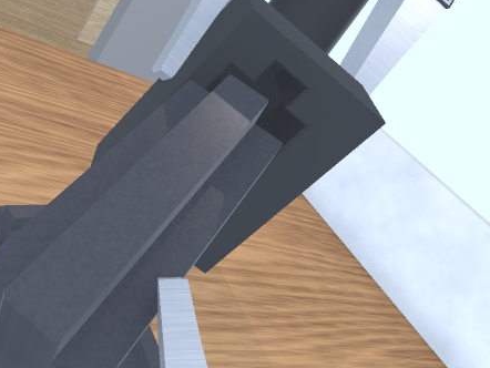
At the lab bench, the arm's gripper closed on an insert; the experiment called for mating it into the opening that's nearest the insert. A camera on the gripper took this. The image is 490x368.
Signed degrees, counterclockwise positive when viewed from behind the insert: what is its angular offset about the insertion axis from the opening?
+17
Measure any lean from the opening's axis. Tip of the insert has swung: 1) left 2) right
2
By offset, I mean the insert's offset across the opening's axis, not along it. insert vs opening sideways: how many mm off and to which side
9.3 mm, left
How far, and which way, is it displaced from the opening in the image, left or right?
9.3 mm left
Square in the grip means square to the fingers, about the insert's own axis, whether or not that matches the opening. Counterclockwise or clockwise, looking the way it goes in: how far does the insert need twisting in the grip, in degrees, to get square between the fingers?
counterclockwise, 20 degrees
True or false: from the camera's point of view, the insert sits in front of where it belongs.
True
